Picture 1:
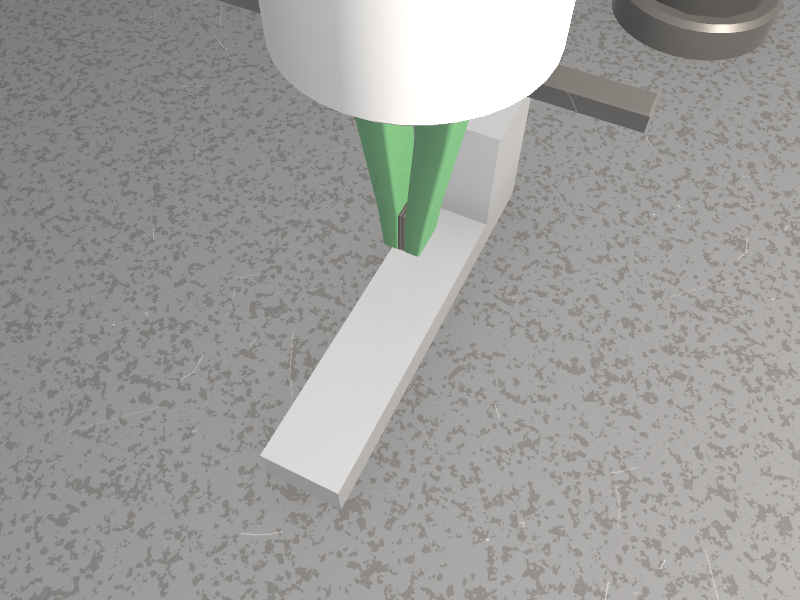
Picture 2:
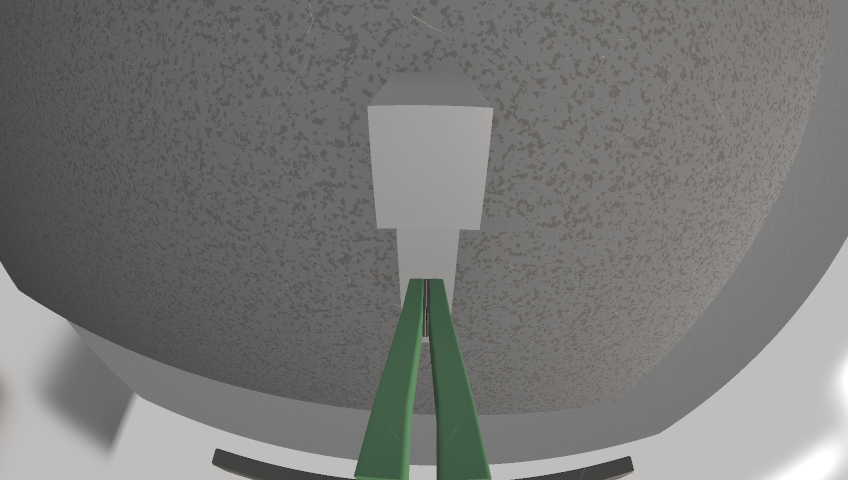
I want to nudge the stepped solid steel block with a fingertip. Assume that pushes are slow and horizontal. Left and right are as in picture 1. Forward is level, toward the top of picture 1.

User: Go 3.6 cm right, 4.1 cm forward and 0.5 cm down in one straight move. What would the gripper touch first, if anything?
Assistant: The stepped solid steel block
